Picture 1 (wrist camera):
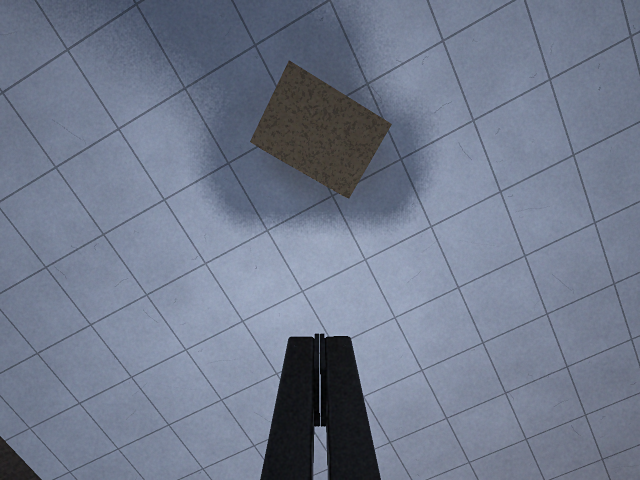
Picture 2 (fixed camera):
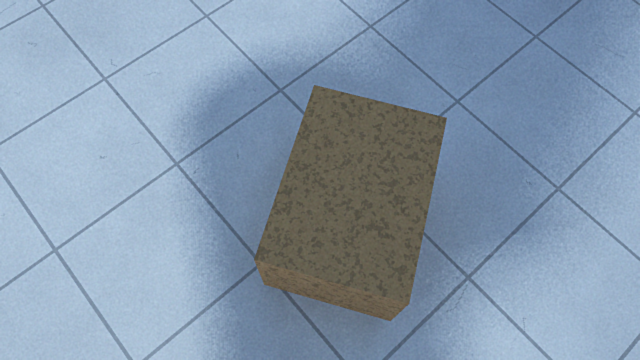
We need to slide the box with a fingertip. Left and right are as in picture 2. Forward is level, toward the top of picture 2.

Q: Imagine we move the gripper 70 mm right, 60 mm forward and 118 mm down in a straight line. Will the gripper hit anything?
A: Yes.
